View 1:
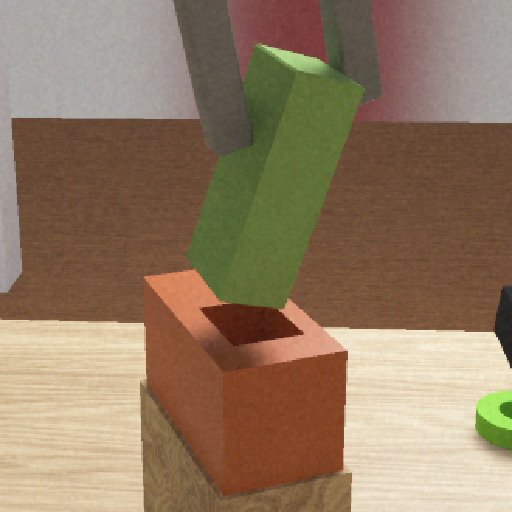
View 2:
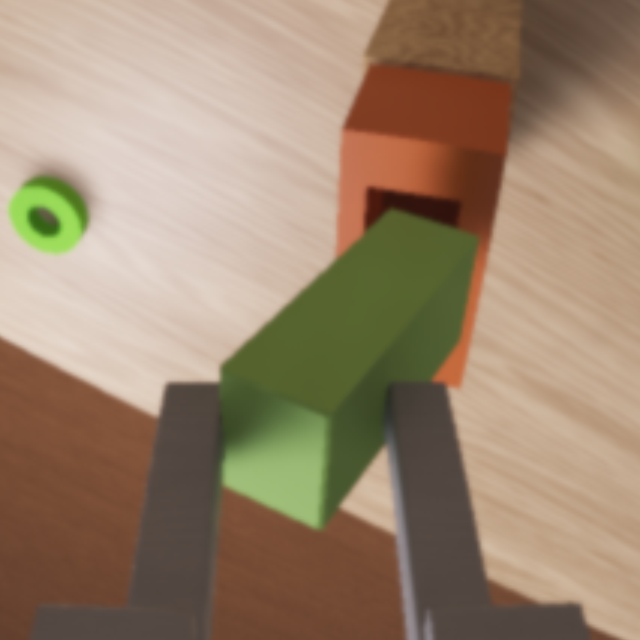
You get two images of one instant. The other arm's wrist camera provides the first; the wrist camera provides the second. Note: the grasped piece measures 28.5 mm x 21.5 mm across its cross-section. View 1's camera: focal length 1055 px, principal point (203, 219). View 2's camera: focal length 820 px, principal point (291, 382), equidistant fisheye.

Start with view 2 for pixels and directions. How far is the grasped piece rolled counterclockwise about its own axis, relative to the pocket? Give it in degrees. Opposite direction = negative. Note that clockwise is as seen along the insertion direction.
1
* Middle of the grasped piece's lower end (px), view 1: (233, 284)

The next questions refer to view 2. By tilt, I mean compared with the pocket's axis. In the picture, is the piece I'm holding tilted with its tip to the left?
No
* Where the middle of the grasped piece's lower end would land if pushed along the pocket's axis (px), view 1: (233, 326)

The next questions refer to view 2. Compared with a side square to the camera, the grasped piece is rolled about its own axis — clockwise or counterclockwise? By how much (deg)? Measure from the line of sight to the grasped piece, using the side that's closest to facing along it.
Counterclockwise, 27 degrees
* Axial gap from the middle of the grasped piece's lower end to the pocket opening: 13.9 mm
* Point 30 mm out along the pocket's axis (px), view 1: (250, 228)
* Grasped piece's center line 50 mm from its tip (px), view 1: (287, 127)

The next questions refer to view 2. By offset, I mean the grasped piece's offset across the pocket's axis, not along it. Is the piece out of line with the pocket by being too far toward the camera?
Yes

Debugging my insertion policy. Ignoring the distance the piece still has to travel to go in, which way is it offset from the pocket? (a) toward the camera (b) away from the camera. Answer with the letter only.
a
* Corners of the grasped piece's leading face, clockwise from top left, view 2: (394, 211), (477, 237), (459, 336), (383, 308)
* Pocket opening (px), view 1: (250, 320)
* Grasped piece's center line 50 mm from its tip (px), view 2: (323, 393)
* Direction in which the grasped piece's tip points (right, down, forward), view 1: [-0.30, 0.90, 0.31]
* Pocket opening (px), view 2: (408, 243)
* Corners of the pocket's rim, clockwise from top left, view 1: (198, 308), (265, 297), (305, 334), (233, 346)

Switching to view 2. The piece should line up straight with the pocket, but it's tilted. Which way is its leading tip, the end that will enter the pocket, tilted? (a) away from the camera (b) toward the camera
a
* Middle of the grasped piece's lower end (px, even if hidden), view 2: (428, 274)
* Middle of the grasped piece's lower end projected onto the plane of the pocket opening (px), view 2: (434, 240)
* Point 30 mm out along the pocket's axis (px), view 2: (389, 322)

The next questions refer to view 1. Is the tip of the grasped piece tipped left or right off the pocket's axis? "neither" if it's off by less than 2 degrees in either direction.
Left

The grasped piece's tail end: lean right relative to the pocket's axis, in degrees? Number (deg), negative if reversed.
18
